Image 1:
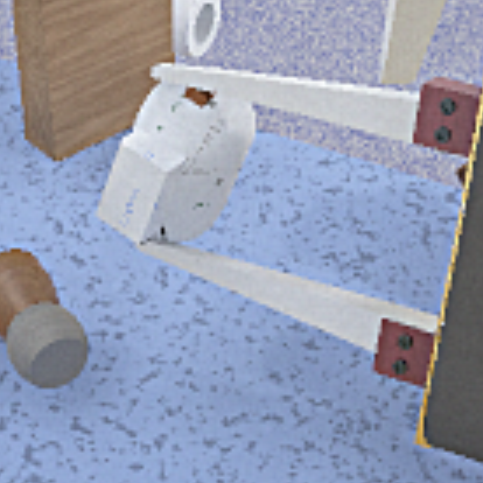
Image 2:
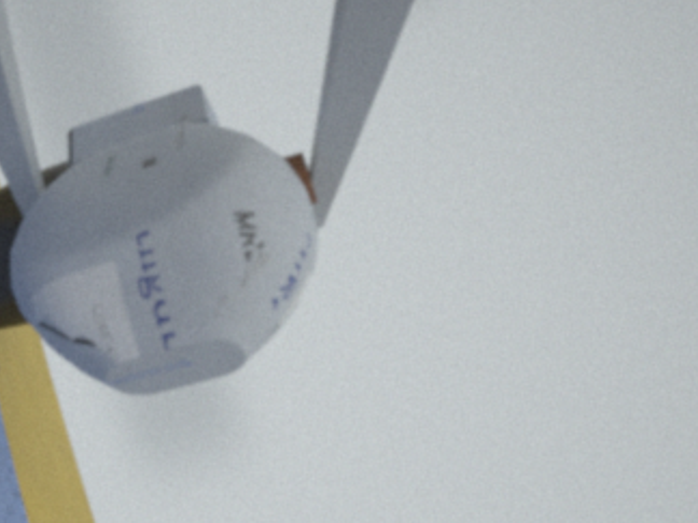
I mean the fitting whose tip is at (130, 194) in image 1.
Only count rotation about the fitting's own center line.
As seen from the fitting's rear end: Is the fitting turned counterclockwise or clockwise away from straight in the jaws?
counterclockwise
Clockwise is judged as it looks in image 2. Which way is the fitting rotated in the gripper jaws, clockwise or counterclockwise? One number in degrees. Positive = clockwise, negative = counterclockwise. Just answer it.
-19
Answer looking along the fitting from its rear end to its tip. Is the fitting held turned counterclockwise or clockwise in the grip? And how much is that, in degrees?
19 degrees counterclockwise
